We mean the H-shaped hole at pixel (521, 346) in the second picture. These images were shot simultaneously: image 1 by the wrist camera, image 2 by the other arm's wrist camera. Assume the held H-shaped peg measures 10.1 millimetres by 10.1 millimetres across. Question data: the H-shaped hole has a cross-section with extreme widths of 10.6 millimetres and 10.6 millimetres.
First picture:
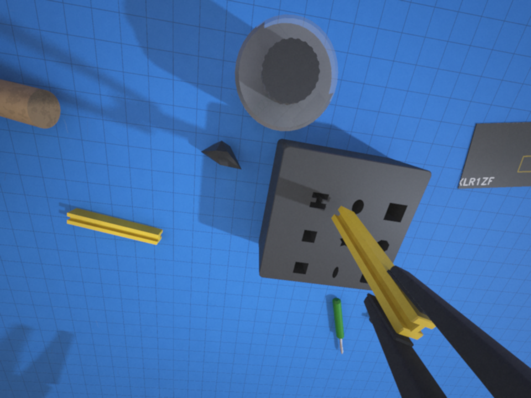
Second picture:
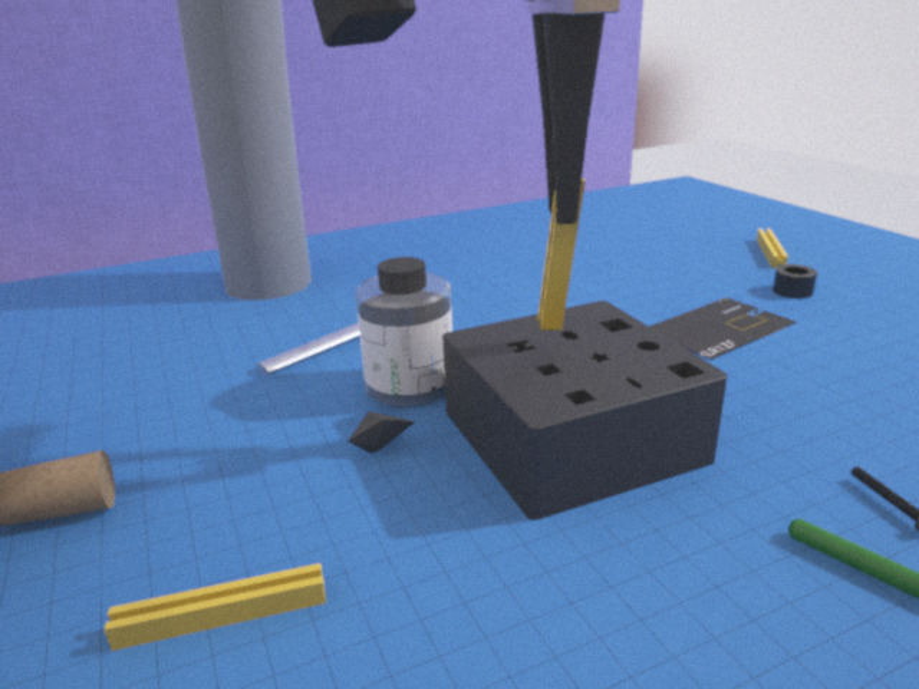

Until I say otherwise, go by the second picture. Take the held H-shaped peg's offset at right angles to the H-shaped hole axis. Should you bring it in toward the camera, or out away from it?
In toward the camera
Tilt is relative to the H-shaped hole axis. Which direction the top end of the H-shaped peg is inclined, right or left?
It is inclined to the right.
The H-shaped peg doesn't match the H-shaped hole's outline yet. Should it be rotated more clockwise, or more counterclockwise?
It should be rotated more counterclockwise.
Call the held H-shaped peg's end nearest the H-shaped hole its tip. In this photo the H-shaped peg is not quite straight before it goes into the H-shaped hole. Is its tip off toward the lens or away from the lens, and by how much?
Away from the lens, 5.5°
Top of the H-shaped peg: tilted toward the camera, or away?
Toward
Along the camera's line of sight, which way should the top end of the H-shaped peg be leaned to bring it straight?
Away from the camera
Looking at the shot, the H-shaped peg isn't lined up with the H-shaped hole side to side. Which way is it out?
Right
